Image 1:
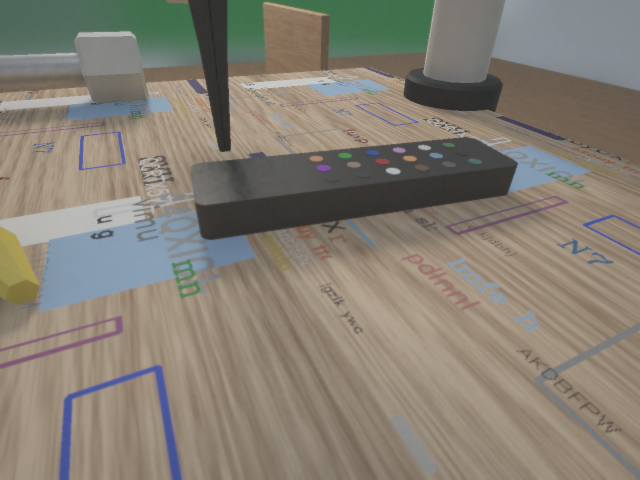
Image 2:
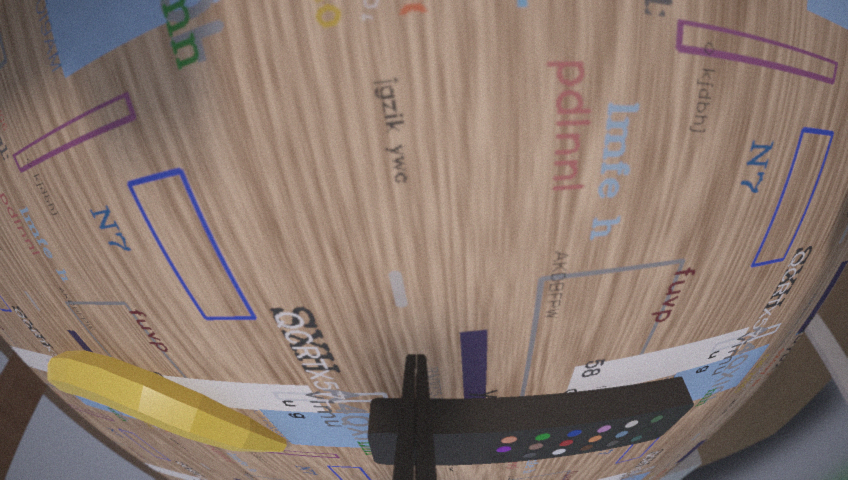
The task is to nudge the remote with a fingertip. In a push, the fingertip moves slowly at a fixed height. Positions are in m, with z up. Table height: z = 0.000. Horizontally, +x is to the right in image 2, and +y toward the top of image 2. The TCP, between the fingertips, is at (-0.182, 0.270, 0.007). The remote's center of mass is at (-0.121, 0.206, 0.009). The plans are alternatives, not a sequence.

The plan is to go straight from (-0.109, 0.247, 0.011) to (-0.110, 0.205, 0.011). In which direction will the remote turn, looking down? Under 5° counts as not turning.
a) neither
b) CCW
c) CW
c

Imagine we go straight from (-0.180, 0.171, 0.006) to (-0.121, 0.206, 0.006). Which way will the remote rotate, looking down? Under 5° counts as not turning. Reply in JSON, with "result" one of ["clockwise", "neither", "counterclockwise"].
{"result": "clockwise"}

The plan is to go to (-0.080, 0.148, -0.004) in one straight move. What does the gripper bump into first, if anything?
The remote

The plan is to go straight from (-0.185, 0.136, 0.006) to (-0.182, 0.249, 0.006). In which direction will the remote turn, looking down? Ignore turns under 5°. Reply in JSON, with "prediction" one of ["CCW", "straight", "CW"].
{"prediction": "CW"}

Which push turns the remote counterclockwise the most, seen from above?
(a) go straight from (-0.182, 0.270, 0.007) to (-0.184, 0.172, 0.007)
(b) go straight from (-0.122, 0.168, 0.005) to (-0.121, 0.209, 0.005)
(a)

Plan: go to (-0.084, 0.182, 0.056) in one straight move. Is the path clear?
Yes.

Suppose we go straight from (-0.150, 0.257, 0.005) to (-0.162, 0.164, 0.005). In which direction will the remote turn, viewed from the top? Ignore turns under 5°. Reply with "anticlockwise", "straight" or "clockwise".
anticlockwise

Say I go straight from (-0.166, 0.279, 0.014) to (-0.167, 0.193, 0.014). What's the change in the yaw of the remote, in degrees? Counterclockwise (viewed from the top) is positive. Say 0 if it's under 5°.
24

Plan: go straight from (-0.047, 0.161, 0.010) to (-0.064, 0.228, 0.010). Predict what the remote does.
It slides, and turns counterclockwise by about 25° (seen from above).

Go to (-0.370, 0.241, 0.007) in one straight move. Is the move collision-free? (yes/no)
no

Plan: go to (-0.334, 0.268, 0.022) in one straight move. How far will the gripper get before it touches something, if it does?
All the way

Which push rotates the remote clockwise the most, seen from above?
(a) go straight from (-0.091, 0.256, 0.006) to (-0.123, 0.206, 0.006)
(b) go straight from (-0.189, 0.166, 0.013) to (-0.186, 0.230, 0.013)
(b)
